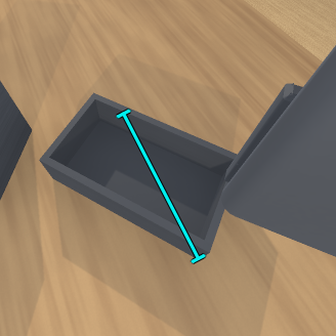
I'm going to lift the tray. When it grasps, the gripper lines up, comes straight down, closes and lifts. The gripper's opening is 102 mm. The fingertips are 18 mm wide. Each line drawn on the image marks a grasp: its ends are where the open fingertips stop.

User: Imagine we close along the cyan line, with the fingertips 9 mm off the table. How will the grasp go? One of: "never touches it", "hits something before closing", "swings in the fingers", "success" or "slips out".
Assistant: hits something before closing
